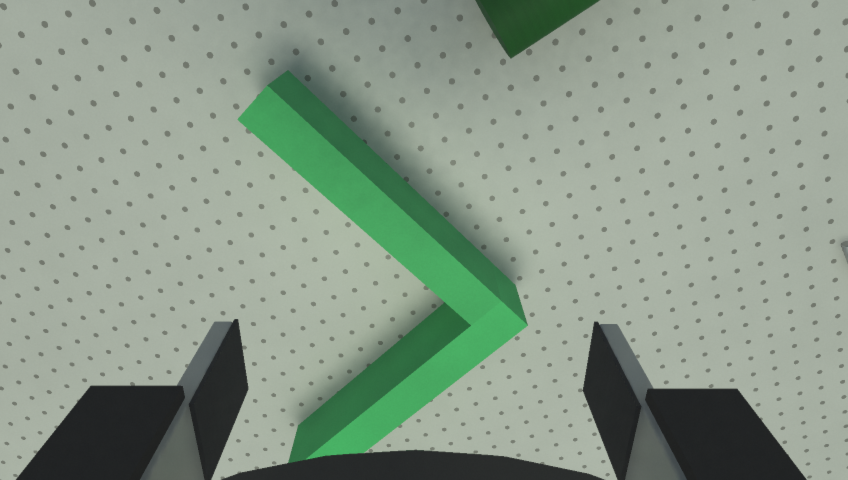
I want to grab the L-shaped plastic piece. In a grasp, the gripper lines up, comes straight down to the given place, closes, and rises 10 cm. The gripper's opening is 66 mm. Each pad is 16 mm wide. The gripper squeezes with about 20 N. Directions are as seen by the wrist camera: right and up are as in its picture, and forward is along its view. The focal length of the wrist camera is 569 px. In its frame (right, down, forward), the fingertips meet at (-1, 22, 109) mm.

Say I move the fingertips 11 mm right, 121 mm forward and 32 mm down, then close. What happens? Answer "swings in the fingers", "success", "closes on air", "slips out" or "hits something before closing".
closes on air
